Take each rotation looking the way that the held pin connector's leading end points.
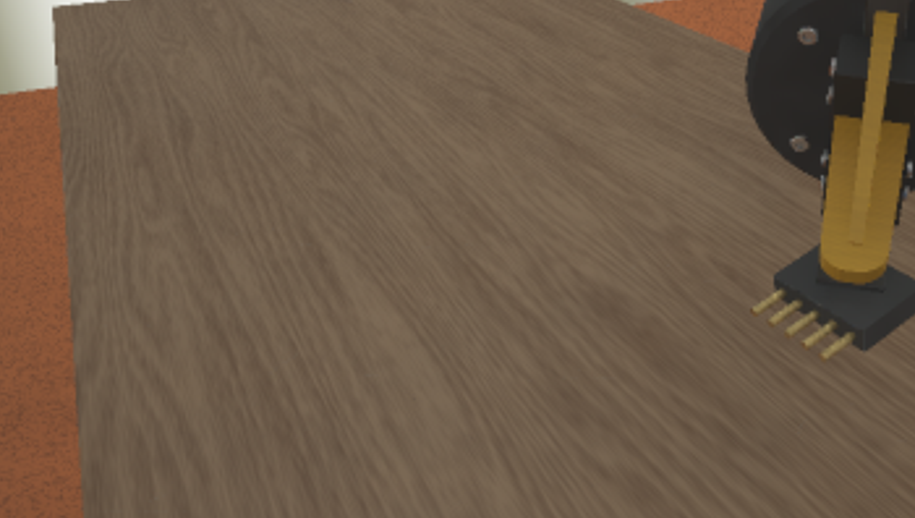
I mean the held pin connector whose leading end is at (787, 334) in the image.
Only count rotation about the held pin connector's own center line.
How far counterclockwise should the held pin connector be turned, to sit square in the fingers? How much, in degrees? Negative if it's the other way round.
9
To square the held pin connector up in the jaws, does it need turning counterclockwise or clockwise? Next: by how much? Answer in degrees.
Counterclockwise, 9°
